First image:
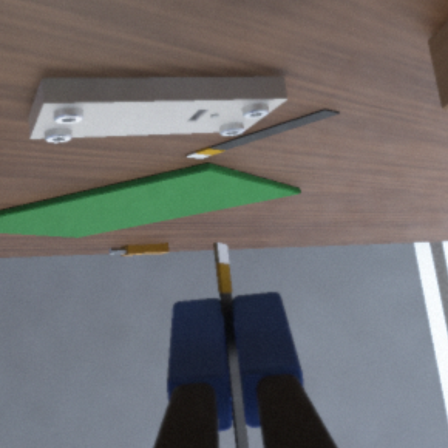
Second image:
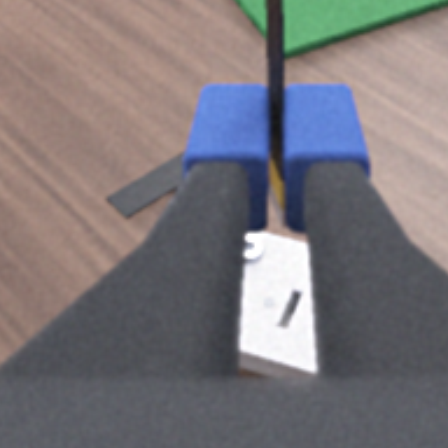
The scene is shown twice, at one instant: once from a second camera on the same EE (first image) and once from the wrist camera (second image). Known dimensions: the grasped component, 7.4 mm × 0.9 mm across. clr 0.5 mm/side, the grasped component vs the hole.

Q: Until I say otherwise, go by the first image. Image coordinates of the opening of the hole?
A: [197, 115]
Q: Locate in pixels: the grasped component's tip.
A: [220, 244]
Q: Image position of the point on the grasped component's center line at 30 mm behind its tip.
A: [236, 396]
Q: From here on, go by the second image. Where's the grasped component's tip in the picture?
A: [277, 210]
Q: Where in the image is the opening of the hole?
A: [290, 308]
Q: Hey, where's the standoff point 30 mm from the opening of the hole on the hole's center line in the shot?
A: [286, 190]
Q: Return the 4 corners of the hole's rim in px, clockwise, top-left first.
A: [293, 289], [302, 292], [287, 328], [277, 325]
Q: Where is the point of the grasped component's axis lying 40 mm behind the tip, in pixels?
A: [274, 5]
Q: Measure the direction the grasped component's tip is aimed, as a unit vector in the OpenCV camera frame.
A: [0.02, 0.78, 0.63]
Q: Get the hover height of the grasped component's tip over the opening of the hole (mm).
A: 29.1 mm
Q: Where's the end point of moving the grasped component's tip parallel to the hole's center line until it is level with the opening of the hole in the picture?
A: [282, 324]
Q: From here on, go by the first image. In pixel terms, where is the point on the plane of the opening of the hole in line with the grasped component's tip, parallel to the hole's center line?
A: [203, 110]
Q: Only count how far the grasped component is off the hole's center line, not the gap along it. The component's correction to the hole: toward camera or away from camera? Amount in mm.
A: Away from camera, 3.4 mm.
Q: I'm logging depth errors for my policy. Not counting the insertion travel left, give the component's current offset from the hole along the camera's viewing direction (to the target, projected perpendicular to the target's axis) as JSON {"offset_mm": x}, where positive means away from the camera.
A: {"offset_mm": -3.4}
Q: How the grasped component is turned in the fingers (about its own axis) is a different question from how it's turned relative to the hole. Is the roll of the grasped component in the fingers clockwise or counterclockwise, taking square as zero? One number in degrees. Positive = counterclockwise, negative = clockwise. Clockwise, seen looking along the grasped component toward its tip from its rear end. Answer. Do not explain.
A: 16
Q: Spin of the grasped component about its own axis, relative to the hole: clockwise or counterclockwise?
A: Counterclockwise
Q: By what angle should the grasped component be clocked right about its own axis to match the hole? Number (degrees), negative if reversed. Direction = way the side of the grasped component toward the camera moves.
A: 36
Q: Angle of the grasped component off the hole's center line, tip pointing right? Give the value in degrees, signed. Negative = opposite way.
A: 1
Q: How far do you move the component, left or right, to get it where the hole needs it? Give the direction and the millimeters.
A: 1.3 mm left
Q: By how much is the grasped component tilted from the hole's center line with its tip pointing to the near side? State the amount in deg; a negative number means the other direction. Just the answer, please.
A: -1
